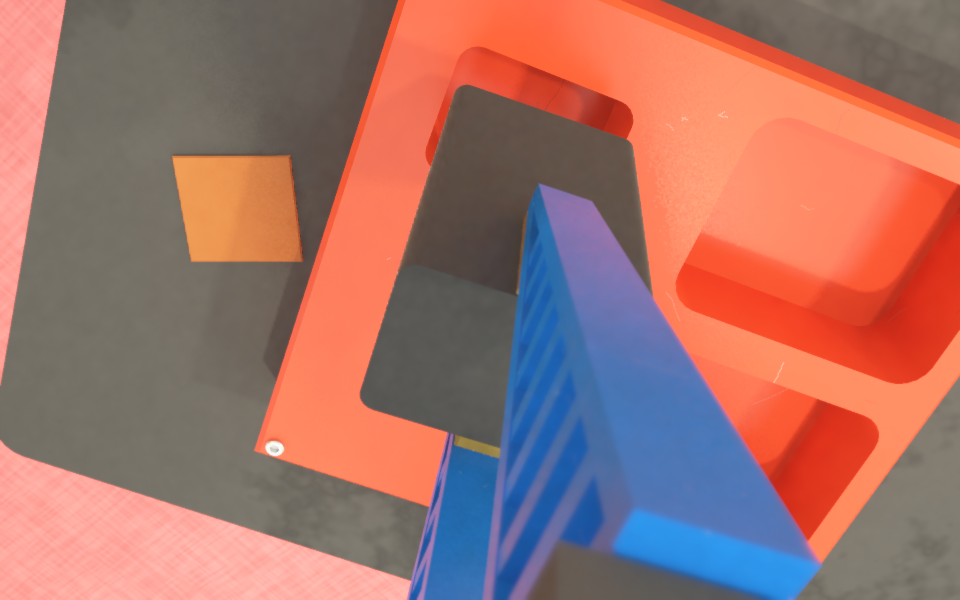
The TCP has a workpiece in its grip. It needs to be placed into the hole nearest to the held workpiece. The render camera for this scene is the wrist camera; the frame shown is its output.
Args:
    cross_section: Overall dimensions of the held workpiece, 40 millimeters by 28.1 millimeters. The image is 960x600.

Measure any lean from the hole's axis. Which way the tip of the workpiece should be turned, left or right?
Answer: It should be turned to the left.

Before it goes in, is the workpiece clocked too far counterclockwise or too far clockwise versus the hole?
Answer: counterclockwise

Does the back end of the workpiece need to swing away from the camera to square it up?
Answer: No
